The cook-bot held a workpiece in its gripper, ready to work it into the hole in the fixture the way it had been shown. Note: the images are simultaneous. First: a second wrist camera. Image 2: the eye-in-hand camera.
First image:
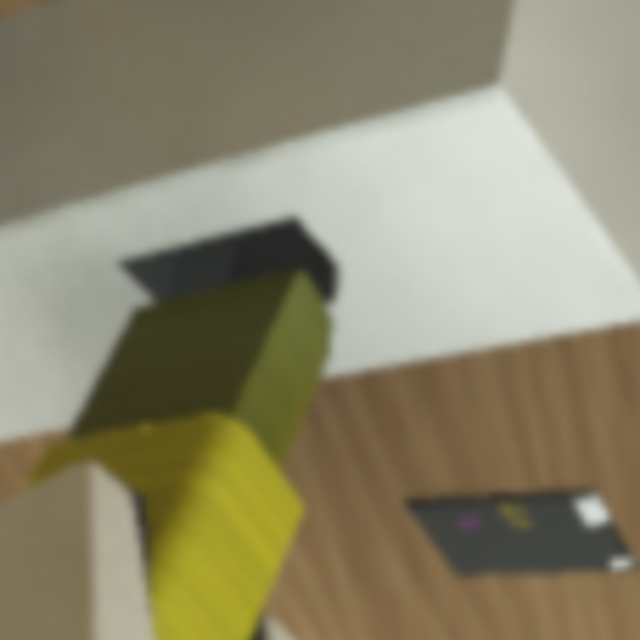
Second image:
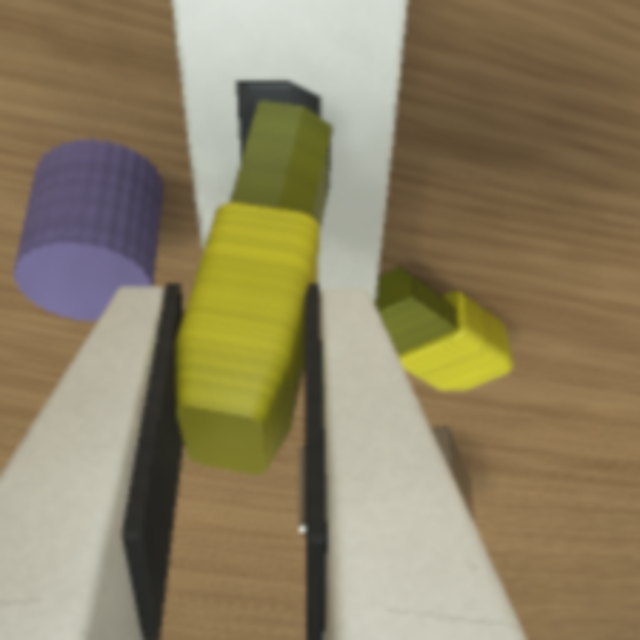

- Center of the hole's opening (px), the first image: (239, 277)
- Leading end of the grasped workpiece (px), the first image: (244, 326)
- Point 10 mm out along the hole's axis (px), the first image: (209, 382)
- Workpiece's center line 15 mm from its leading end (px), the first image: (177, 466)
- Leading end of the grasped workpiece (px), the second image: (296, 150)
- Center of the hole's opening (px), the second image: (279, 130)
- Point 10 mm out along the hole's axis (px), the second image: (278, 193)
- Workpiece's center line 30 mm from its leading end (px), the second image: (243, 362)
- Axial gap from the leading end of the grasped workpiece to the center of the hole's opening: 3.2 mm
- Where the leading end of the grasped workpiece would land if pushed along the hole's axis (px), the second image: (296, 131)
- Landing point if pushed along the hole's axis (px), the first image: (253, 293)

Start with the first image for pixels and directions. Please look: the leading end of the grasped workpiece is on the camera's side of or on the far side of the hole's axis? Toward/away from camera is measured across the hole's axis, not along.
Far side

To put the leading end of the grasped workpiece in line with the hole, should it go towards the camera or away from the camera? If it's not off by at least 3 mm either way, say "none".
none

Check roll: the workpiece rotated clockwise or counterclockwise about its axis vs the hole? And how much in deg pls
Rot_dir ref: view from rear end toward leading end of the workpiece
0 degrees

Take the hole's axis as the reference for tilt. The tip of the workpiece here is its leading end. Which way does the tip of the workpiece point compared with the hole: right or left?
Right

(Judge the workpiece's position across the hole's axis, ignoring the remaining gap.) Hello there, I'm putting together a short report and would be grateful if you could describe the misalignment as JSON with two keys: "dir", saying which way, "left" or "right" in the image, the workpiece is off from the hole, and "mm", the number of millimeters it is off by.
{"dir": "right", "mm": 1.4}

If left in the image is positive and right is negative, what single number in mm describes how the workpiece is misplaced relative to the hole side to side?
-1.4 mm

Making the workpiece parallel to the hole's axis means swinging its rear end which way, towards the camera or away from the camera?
Away

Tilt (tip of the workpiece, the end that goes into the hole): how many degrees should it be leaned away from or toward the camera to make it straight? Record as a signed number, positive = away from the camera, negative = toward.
-7°
